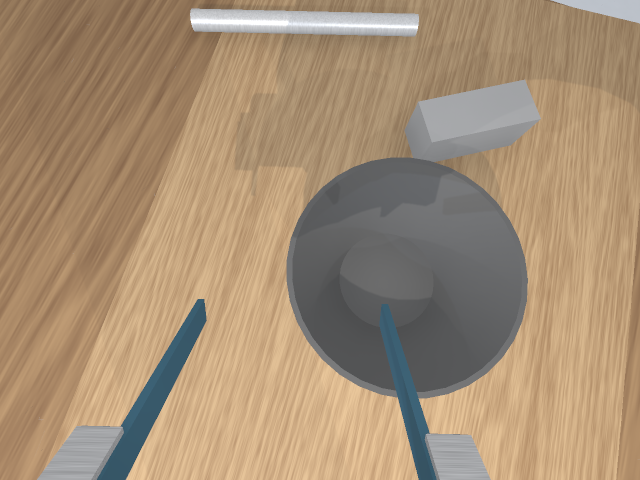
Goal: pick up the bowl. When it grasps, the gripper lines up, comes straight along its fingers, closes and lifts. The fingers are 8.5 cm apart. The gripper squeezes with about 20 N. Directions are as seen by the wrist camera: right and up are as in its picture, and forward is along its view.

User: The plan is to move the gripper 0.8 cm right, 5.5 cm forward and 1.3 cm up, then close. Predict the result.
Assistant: It swings in the fingers, since they grip too far from its center of mass.

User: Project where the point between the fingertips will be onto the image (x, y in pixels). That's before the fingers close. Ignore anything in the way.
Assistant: (311, 273)

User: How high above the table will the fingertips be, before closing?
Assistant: 4.9 cm

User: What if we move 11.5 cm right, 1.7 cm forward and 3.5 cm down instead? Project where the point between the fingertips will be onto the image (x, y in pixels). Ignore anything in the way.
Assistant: (510, 370)

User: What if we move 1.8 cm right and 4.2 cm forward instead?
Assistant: (328, 297)

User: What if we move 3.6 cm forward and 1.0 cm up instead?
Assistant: (297, 281)

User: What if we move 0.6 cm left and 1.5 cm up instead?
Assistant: (281, 281)

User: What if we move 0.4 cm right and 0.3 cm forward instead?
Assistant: (301, 310)

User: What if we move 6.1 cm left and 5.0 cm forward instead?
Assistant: (203, 295)

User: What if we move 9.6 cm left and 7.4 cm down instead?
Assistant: (95, 463)
